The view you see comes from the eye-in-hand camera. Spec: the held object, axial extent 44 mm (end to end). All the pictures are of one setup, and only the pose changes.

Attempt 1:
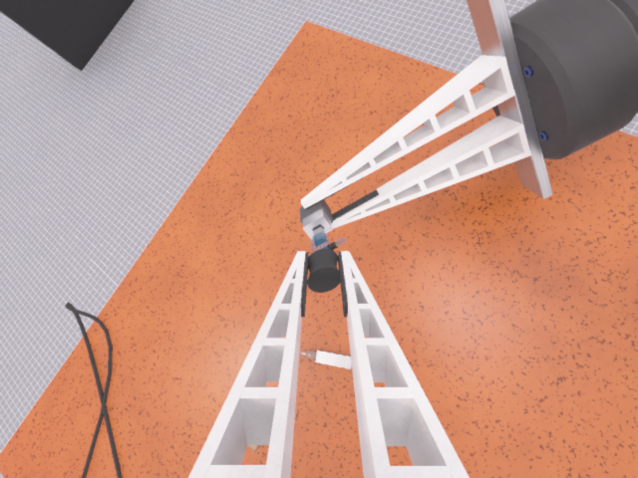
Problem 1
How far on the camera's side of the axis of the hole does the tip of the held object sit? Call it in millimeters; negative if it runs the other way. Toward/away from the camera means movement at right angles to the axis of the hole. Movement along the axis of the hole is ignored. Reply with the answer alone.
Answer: 0.0

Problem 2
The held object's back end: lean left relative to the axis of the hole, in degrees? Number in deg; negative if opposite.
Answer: 0

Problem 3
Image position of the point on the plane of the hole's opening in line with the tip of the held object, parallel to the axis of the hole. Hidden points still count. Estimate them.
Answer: (318, 228)

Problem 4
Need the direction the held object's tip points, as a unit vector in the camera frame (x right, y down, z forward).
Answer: [-0.05, -0.50, 0.87]

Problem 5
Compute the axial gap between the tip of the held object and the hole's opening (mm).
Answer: 2.3 mm

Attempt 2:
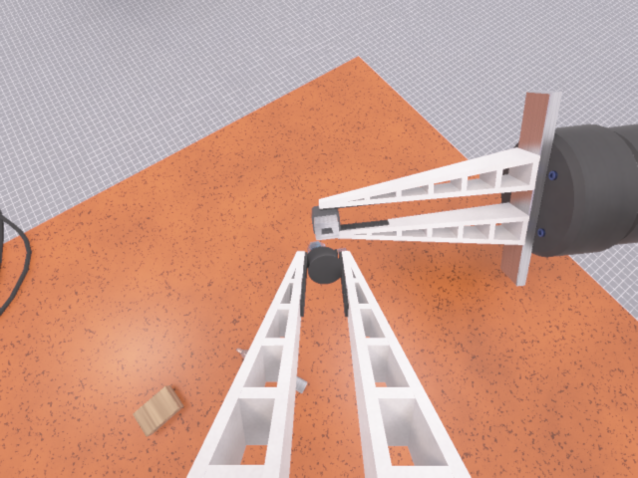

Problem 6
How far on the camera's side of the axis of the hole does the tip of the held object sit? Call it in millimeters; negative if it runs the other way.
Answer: -5.2

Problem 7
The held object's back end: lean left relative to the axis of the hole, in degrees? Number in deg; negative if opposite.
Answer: -7

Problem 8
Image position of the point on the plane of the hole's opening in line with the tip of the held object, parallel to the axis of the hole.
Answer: (314, 239)

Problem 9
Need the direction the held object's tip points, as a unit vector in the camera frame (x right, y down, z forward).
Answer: [-0.12, -0.22, 0.97]

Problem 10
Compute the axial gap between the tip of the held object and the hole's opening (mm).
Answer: 5.5 mm

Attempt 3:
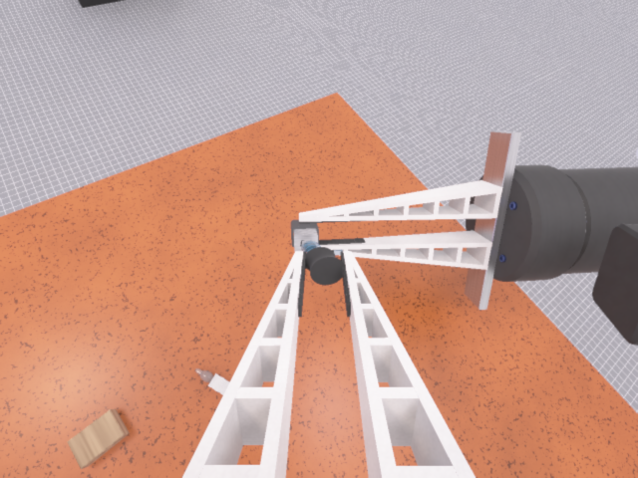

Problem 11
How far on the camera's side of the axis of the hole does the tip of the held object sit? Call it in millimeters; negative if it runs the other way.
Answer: 2.1

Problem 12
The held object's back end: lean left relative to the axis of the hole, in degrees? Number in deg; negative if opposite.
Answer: -9

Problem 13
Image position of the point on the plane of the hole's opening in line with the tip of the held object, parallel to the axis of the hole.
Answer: (306, 239)

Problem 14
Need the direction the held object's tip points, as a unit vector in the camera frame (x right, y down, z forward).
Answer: [-0.23, -0.25, 0.94]

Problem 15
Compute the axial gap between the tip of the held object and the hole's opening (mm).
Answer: 4.6 mm

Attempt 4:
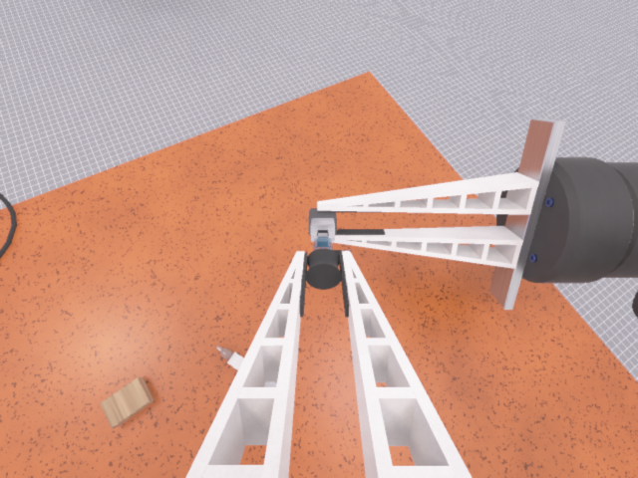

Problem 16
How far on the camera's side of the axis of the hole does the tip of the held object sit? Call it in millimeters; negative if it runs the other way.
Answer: 0.0

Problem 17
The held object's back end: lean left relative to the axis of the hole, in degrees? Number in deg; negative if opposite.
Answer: 0

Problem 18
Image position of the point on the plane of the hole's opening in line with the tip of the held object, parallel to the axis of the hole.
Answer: (322, 233)

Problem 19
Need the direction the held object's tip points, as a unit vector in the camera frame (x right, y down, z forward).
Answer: [0.01, -0.40, 0.92]

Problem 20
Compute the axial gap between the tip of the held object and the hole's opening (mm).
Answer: 3.1 mm

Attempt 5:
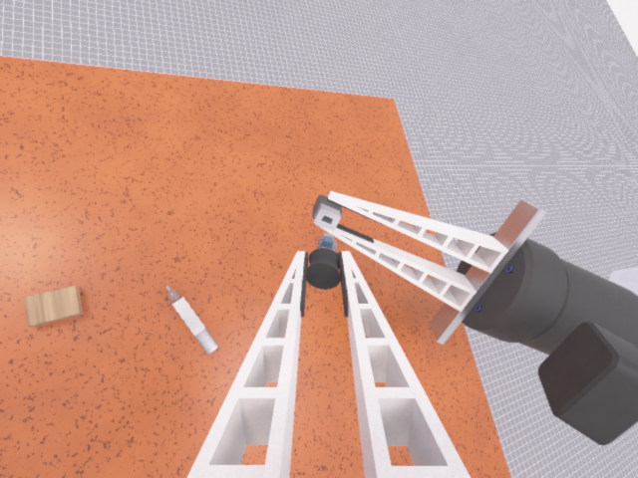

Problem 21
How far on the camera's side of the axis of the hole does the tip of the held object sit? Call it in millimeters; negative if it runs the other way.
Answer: -2.0

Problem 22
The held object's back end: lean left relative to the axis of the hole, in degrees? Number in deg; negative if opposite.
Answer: 5

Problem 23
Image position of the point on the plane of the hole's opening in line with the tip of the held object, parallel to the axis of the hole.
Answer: (327, 222)

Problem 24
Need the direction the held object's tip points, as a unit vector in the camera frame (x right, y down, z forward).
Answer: [0.09, -0.39, 0.91]

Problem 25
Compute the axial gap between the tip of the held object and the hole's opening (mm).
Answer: 19.3 mm
